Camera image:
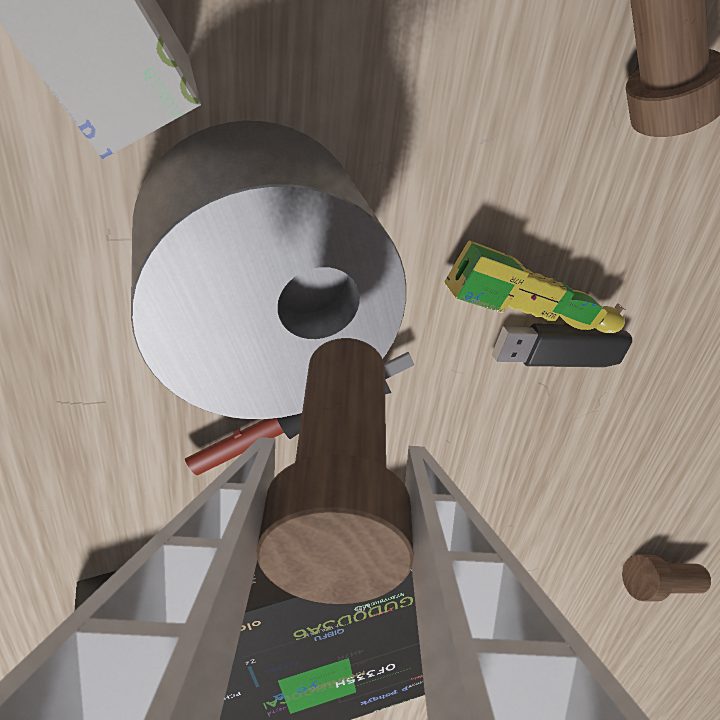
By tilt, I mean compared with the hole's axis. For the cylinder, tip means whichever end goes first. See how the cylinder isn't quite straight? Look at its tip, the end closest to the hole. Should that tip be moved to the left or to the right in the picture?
Left
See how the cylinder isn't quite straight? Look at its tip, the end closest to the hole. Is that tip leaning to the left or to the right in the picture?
Right
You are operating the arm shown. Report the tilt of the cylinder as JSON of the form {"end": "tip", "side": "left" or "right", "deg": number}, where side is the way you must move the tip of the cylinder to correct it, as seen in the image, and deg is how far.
{"end": "tip", "side": "left", "deg": 16}
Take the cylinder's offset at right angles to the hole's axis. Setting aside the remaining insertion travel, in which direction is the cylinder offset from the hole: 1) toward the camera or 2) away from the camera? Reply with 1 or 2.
2
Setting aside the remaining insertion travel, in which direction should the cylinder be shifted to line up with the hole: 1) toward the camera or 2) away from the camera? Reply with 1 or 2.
1
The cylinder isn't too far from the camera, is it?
Yes, it is.
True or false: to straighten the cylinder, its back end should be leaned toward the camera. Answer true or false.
false
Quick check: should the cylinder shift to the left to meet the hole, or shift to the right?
It should shift to the left.
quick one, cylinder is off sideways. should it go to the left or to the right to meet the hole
to the left
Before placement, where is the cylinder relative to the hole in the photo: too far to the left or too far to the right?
It's too far to the right.
